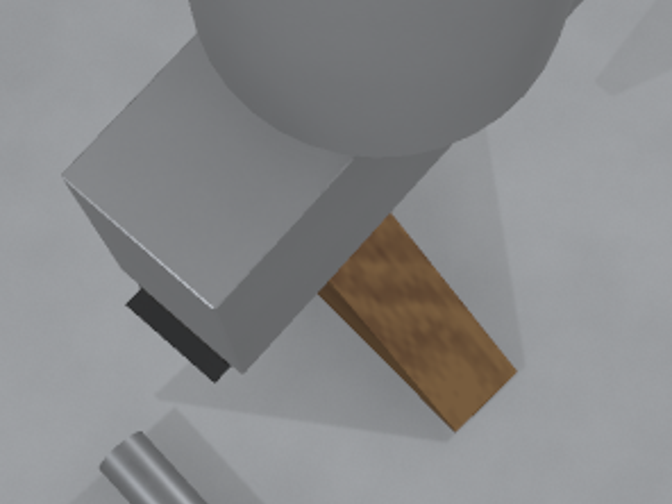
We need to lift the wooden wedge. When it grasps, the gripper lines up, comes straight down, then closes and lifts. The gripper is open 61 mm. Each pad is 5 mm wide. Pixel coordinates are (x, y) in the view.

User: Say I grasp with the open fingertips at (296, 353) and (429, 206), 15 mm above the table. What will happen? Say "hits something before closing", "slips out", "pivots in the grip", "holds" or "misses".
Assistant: holds
